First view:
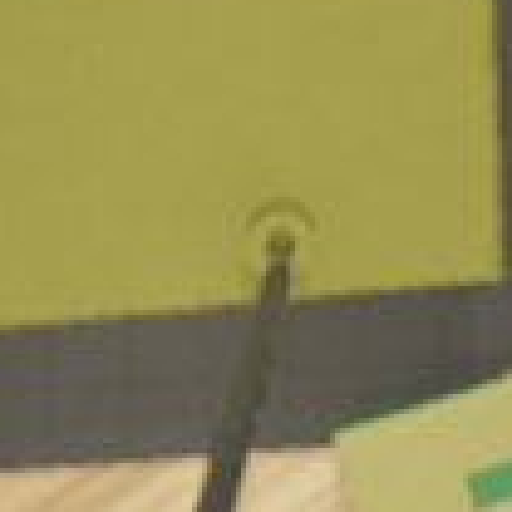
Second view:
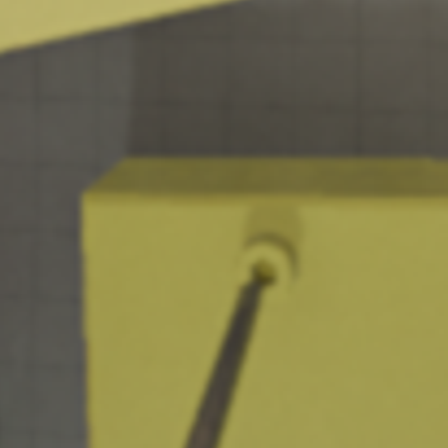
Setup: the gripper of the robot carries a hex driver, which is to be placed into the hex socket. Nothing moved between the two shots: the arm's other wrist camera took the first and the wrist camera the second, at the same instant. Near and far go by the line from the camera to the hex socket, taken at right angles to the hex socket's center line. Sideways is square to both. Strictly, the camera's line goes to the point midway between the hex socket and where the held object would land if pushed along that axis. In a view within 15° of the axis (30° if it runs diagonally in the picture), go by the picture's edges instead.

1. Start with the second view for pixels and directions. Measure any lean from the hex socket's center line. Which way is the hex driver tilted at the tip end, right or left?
Left
